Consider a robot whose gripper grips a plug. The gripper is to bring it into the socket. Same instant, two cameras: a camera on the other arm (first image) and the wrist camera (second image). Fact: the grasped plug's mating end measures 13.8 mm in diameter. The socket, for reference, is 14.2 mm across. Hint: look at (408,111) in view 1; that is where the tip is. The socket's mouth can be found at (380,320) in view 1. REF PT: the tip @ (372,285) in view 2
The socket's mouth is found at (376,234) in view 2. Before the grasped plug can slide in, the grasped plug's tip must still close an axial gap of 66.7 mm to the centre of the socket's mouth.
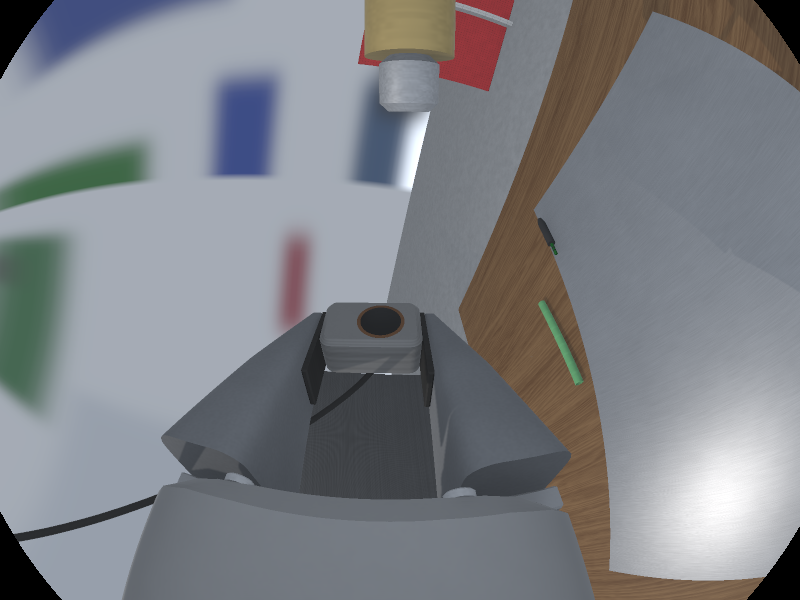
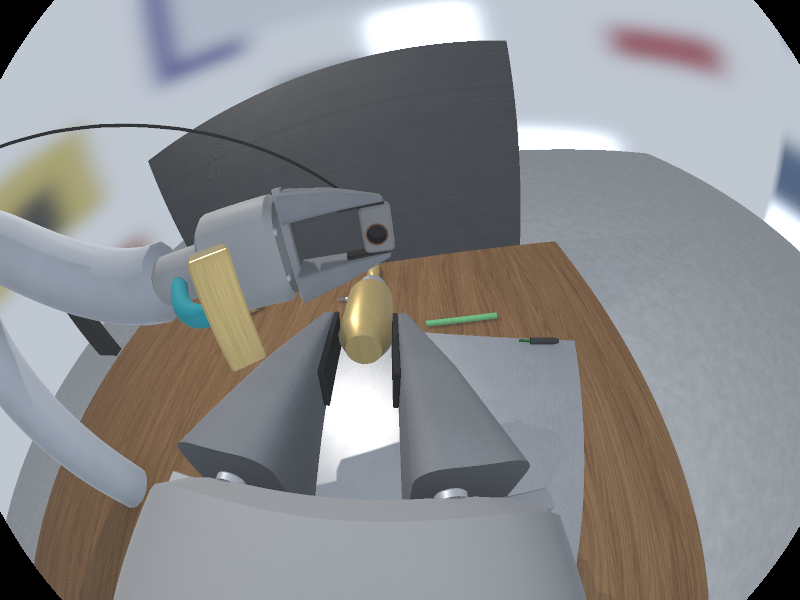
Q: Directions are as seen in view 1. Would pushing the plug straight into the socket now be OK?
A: Not yet. Move the plug 7 mm left and 1 mm away from the camera. Then slide it straight in.
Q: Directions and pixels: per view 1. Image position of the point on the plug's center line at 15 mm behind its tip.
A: (409,52)
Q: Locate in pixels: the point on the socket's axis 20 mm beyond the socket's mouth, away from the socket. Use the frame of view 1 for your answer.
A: (379,272)
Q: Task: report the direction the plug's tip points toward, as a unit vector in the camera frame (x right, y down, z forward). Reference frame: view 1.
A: [-0.01, 0.78, 0.62]
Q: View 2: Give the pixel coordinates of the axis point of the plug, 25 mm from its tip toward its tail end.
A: (369,310)
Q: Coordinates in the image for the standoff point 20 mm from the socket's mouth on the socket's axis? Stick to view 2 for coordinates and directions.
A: (375,243)
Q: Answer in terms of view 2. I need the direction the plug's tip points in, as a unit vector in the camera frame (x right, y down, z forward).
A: [-0.03, -0.47, 0.88]
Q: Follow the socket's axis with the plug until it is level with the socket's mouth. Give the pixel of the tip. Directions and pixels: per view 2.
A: (377,243)
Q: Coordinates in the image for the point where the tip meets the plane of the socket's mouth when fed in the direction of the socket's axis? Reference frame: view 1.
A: (401,322)
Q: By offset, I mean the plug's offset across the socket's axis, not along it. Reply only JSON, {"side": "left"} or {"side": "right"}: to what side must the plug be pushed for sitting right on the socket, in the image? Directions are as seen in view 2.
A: {"side": "left"}
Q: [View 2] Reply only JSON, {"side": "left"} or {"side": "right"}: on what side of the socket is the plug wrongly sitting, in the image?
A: {"side": "right"}
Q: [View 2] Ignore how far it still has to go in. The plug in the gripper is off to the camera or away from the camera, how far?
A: Away from the camera, 7 mm.
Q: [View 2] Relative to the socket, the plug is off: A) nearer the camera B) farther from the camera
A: B
